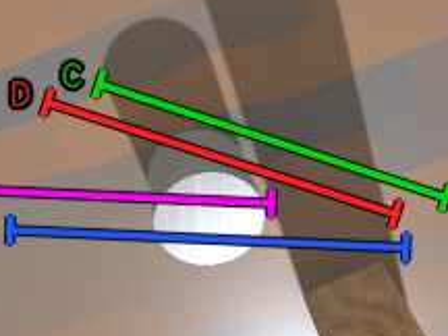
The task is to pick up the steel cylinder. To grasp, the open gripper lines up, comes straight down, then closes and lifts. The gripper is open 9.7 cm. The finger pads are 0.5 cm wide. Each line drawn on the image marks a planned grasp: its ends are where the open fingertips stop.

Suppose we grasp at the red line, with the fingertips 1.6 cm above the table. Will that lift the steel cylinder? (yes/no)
no
